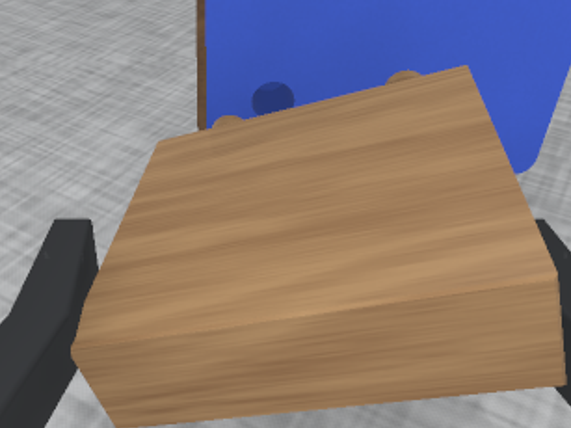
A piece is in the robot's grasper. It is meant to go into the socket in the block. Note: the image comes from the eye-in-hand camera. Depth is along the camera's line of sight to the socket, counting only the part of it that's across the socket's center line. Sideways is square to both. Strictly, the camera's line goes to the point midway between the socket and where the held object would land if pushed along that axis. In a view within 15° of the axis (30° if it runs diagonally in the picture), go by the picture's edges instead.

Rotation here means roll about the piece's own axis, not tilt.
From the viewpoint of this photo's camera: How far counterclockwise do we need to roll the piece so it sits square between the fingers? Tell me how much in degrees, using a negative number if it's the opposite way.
-19

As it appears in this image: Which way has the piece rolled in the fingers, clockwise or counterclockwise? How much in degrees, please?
19° counterclockwise
